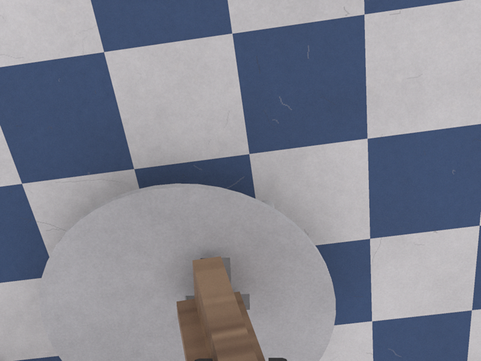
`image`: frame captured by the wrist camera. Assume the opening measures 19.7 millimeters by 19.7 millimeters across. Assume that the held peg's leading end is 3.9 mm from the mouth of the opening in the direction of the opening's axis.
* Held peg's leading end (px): (207, 285)
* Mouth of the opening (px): (216, 285)
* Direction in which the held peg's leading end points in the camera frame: [-0.23, -0.42, 0.88]
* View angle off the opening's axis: 38°
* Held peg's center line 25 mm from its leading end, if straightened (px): (202, 350)
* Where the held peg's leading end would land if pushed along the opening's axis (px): (208, 276)

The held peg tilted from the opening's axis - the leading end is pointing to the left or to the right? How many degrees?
Left, 13°

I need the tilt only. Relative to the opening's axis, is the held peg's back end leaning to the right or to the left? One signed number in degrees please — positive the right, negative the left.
13

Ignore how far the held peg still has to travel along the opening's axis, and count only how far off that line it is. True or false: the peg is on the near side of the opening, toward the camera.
True

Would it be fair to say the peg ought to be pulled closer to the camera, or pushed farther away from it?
pushed
